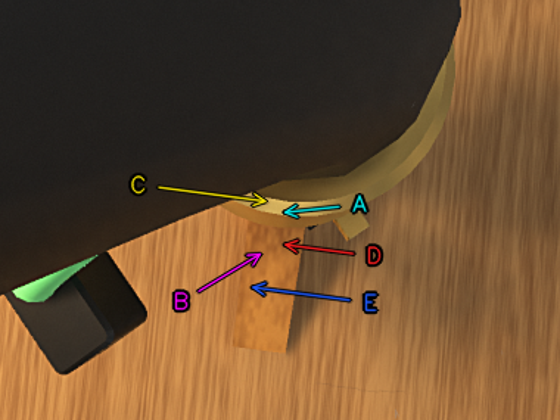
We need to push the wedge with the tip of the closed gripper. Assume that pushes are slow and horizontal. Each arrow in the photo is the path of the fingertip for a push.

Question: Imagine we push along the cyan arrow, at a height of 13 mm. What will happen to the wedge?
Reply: It slides, and turns counterclockwise by about 25° (seen from above).
